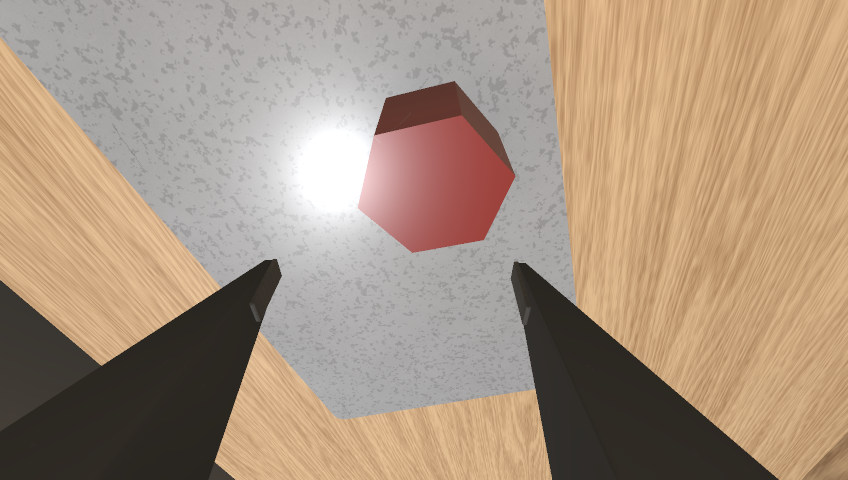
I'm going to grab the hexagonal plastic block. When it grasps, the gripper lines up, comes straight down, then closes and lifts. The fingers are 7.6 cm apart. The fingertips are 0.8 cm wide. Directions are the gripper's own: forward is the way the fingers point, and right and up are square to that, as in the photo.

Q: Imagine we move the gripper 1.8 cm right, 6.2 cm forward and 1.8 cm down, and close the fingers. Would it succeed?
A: No

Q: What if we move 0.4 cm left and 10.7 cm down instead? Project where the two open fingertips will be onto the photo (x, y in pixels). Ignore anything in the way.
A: (320, 429) and (473, 431)

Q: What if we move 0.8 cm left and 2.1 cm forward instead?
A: (276, 230) and (480, 232)

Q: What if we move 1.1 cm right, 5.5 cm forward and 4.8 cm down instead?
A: (356, 267) and (501, 269)

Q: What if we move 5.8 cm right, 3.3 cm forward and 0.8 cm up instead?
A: (453, 198) and (652, 200)

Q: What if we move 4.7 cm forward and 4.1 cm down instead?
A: (328, 268) and (483, 269)

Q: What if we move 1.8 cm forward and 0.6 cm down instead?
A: (298, 248) and (501, 250)

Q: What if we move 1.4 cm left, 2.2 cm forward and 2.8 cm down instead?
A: (277, 282) and (458, 284)
